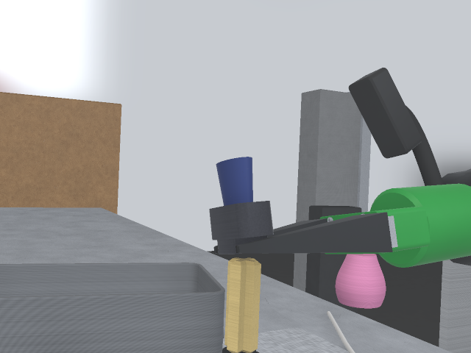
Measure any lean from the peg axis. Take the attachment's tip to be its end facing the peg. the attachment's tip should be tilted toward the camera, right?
no

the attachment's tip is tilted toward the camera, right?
yes

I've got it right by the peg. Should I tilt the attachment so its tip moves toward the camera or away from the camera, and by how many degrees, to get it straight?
Tip away from the camera, 7°

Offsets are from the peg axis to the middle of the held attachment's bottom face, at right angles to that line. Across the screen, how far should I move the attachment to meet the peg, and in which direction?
1 mm to the right

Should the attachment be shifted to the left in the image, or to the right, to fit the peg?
It should be shifted to the right.

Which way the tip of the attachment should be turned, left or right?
It should be turned to the left.

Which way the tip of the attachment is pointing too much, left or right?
It points too much to the right.
